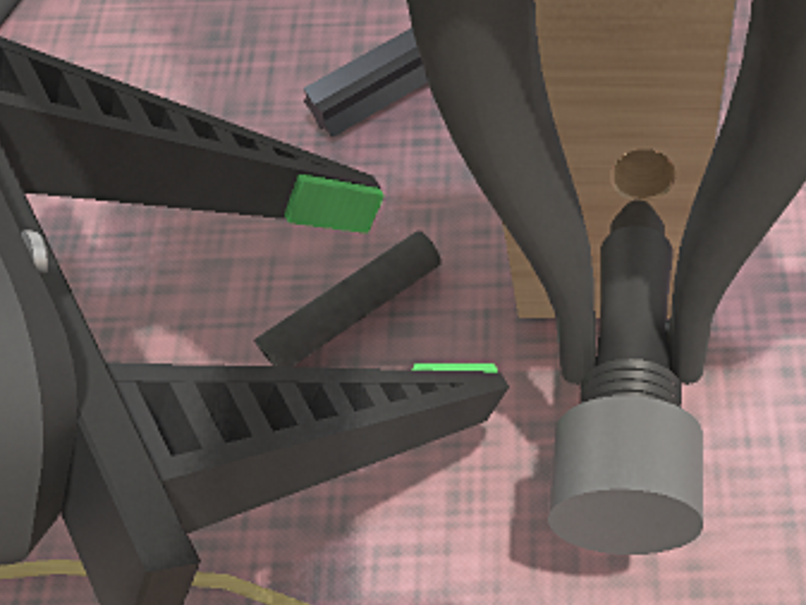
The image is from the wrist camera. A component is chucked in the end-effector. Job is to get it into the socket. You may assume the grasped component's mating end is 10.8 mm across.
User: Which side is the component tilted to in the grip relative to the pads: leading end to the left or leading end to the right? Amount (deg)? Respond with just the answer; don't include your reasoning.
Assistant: 2° right
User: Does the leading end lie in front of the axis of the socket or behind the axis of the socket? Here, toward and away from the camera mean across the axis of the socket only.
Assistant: in front
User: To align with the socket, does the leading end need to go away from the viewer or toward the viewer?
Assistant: away
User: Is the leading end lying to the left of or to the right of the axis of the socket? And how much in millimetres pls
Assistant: 1.1 mm left
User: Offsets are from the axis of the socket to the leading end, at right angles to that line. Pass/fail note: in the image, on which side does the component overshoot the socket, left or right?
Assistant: Left
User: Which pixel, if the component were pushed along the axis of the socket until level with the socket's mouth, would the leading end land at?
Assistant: (637, 164)
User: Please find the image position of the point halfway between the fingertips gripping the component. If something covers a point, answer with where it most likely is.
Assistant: (631, 362)
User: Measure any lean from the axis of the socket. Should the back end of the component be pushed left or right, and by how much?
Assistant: Right, 2°
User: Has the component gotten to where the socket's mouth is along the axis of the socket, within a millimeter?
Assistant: no
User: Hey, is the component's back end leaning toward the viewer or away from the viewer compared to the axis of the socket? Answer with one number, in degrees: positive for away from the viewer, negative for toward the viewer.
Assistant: -1
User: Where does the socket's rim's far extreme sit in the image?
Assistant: (643, 200)
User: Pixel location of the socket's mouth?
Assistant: (643, 176)
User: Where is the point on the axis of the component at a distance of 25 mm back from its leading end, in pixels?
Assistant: (634, 315)
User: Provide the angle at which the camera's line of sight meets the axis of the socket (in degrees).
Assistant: 43
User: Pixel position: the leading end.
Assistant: (638, 212)
